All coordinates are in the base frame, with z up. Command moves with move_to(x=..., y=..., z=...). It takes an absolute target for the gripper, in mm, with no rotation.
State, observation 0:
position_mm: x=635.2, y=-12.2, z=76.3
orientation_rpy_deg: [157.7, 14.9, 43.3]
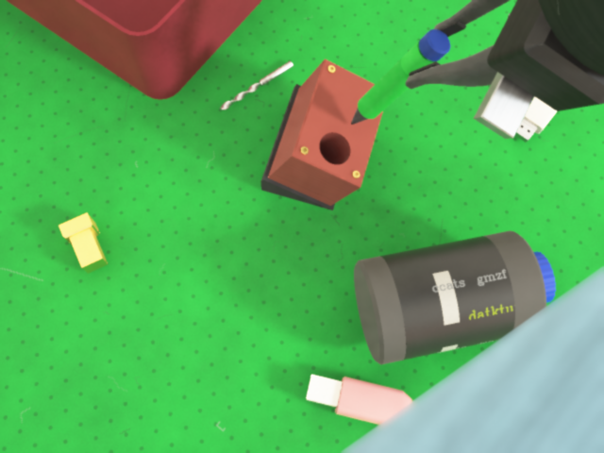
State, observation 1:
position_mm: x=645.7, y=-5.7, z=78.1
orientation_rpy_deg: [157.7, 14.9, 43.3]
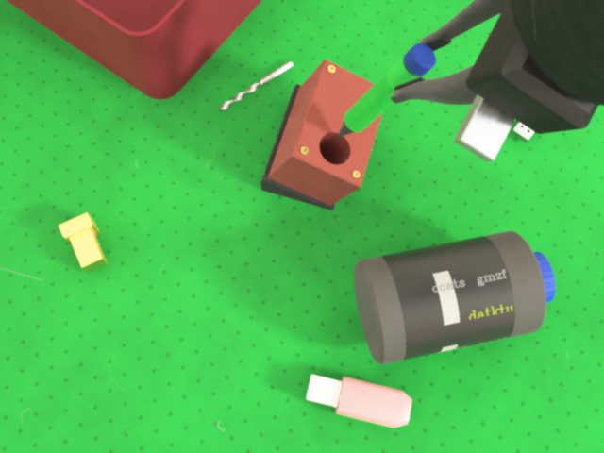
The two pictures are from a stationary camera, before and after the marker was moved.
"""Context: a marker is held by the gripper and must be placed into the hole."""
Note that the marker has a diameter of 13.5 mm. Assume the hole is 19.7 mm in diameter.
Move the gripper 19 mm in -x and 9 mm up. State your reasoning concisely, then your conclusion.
Now at x=645.7, y=-5.7, z=78.1
Move by x=-19.0, y=0.0, z=9.0
x: 645.7 - 19.0 = 626.7
y: -5.7 + 0.0 = -5.7
z: 78.1 + 9.0 = 87.1
Answer: move_to(x=626.7, y=-5.7, z=87.1)
